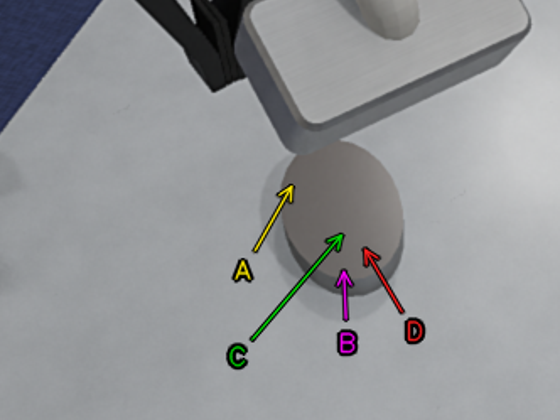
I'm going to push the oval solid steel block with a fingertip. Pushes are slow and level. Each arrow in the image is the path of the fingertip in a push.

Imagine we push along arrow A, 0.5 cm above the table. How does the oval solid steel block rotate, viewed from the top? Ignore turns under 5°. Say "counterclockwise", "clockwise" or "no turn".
clockwise
